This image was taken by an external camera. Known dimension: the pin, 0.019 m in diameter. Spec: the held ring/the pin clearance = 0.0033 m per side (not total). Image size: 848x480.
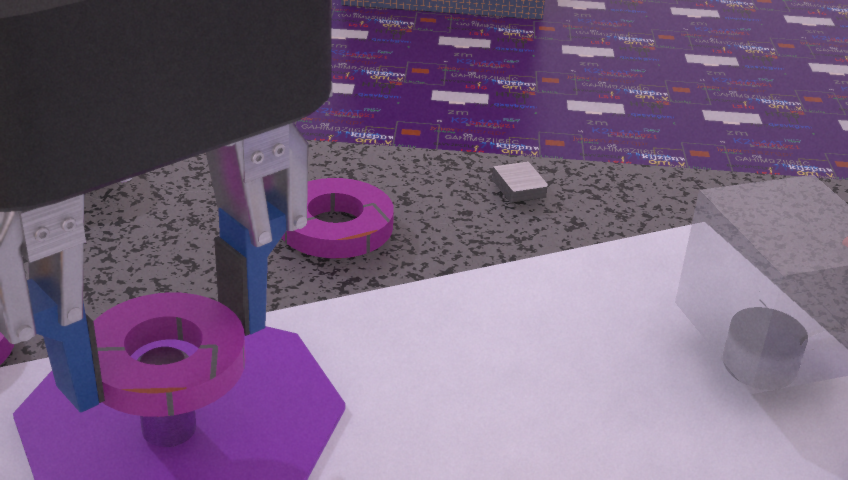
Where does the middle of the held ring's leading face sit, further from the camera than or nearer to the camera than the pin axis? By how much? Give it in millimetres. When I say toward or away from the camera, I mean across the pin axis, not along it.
nearer, 2.5 mm

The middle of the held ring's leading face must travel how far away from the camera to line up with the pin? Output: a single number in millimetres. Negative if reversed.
+2.5
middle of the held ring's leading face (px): [165, 363]
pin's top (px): [162, 360]
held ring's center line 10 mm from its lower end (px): [163, 340]
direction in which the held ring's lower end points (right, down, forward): [-0.05, 0.83, 0.55]
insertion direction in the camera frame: [-0.05, 0.83, 0.55]

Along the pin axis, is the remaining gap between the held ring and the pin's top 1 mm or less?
yes
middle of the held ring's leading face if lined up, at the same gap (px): [162, 359]
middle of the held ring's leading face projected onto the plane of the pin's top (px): [166, 364]
